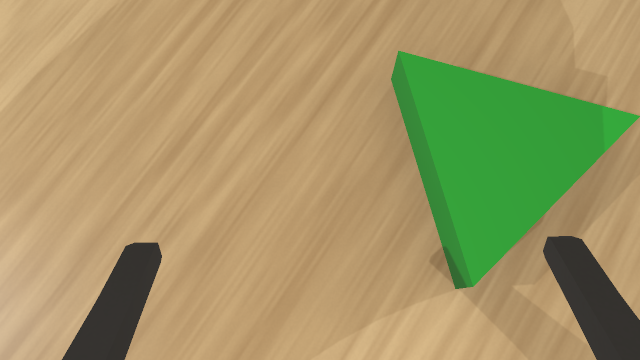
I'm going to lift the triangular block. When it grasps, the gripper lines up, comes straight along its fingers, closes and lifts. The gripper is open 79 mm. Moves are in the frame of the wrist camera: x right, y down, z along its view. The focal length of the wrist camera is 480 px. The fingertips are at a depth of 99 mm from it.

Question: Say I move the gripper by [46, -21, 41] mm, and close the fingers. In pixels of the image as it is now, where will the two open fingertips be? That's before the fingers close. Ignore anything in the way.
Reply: [365, 156] and [639, 151]

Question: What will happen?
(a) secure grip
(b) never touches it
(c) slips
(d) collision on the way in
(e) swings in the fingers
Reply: b

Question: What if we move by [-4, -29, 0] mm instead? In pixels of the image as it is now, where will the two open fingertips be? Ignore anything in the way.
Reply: [138, 108] and [523, 100]

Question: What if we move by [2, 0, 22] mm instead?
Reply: [199, 236] and [513, 231]

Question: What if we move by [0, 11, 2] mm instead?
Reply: [162, 298] and [540, 294]
